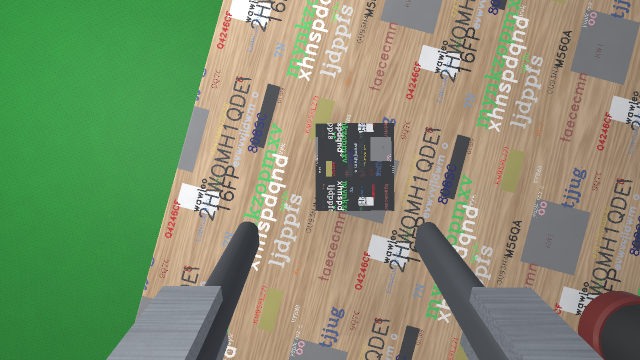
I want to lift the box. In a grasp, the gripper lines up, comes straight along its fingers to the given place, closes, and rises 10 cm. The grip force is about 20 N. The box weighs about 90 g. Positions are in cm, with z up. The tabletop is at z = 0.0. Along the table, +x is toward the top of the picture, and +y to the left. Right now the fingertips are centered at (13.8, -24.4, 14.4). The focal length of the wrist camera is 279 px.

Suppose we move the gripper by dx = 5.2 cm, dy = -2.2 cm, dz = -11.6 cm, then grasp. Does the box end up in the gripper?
Yes

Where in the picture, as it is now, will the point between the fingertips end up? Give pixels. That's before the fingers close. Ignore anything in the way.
(351, 164)

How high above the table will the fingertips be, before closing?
2.8 cm
